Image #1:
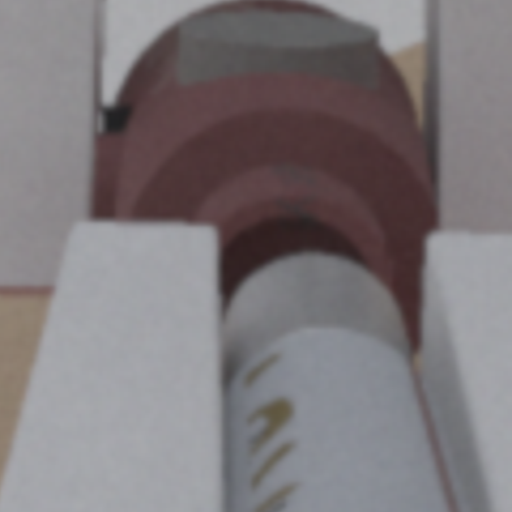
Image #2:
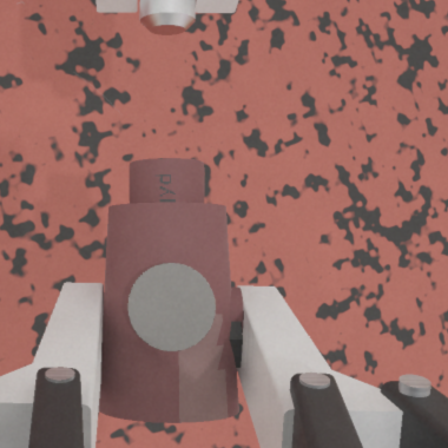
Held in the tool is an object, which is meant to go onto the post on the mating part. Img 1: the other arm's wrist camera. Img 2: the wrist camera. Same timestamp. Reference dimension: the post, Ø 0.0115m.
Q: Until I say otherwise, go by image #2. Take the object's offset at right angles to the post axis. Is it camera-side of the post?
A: No.
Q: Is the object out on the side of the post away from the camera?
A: Yes
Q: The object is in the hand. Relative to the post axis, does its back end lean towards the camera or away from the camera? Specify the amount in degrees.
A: Towards, 0.2°
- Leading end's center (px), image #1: (289, 299)
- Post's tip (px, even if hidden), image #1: (311, 336)
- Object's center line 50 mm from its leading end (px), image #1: (264, 153)
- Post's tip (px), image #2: (167, 30)
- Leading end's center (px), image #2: (166, 162)
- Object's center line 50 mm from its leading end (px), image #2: (168, 404)
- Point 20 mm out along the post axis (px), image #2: (167, 124)
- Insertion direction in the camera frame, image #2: [0.01, -1.00, 0.09]
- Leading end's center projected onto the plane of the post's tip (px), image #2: (167, 36)
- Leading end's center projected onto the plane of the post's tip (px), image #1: (305, 410)
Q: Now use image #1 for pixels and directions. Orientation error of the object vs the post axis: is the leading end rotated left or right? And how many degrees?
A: Right, 0.5°
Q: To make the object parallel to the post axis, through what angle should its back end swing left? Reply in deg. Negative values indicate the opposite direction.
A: -0.5
